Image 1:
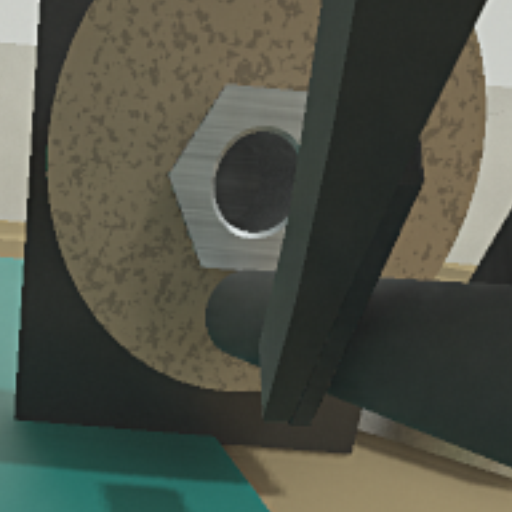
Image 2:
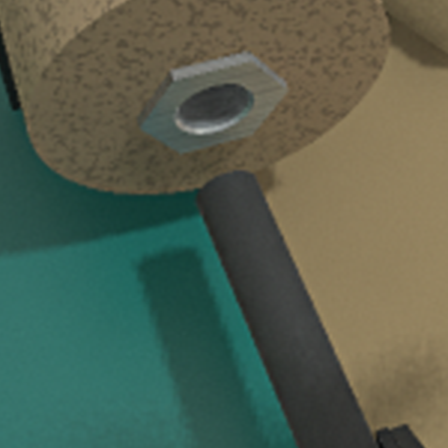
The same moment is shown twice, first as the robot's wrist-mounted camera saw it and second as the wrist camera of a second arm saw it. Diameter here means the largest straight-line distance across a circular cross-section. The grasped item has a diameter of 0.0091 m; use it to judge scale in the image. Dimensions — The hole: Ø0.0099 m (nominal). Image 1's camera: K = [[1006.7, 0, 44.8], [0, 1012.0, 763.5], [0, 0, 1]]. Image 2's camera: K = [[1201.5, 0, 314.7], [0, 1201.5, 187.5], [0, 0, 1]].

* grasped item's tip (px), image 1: (244, 314)
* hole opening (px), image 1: (259, 183)
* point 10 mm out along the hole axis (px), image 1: (276, 184)
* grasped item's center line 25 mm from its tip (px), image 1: (309, 328)
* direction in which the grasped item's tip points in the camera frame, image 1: [-0.06, -0.45, 0.89]
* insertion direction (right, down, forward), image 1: [0.00, -0.51, 0.86]
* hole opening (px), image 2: (215, 109)
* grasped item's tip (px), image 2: (226, 191)
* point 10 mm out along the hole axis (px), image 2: (237, 172)
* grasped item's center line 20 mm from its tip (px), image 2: (278, 310)
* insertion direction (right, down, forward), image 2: [-0.32, -0.83, 0.45]
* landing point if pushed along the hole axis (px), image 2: (215, 159)
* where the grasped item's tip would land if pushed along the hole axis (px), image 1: (236, 308)

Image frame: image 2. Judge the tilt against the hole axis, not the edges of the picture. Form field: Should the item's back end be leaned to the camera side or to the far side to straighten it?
The back end should be leaned 4° to the far side.

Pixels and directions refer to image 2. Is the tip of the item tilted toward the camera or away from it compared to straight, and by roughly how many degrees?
Away from the camera, 4°

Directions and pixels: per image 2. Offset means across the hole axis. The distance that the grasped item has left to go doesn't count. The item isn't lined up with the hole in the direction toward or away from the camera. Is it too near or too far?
Too far

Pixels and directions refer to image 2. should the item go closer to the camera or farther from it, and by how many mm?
closer to the camera, 12.6 mm

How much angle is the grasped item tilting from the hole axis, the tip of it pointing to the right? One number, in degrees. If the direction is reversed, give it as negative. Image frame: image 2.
-4
